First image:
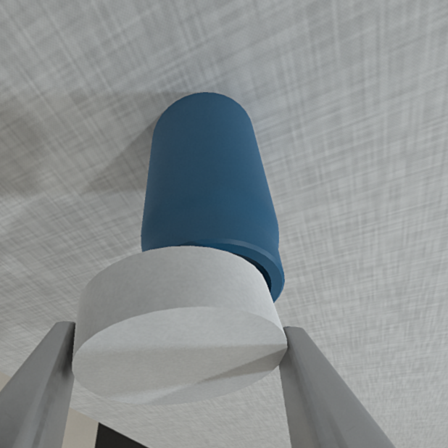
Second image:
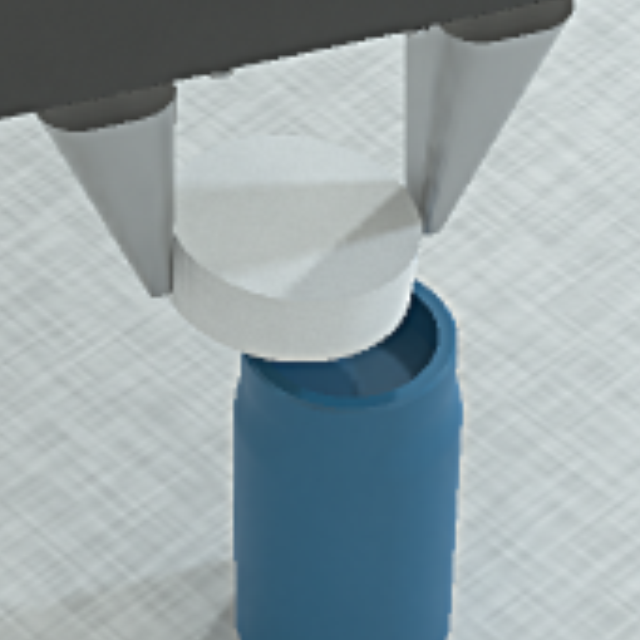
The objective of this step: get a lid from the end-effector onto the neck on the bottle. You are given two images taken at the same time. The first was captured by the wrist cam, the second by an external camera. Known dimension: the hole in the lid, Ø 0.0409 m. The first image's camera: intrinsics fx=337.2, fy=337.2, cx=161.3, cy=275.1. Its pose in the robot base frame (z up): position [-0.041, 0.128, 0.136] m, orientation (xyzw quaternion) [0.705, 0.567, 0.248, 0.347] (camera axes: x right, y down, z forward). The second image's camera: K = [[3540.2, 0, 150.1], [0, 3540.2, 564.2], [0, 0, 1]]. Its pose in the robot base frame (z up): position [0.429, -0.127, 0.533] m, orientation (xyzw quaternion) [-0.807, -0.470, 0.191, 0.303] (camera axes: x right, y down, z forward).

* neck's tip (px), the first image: [211, 291]
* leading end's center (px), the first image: [173, 311]
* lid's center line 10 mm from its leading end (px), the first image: [177, 348]
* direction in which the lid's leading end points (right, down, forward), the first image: [-0.09, -0.76, 0.64]
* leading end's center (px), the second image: [284, 277]
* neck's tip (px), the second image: [349, 334]
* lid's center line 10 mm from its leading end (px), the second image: [291, 235]
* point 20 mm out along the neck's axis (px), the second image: [352, 254]
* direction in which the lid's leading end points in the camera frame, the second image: [-0.10, 0.70, 0.71]
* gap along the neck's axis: 11.4 mm
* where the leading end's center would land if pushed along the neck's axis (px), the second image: [284, 322]
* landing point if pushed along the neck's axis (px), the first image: [174, 275]
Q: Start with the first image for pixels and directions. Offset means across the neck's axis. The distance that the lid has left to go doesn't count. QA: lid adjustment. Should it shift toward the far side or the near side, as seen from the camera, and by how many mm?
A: Far side, 7.2 mm
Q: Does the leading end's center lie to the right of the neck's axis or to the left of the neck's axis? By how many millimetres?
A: left, 10.0 mm
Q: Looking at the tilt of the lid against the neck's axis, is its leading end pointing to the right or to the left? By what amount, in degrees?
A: left, 7°
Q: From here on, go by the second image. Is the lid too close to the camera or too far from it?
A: Too far
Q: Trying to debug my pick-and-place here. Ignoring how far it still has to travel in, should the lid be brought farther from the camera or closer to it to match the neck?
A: Closer
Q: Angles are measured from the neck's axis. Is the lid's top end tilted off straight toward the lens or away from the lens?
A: Away from the lens, 3 degrees.
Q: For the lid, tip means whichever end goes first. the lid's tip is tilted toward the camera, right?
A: yes
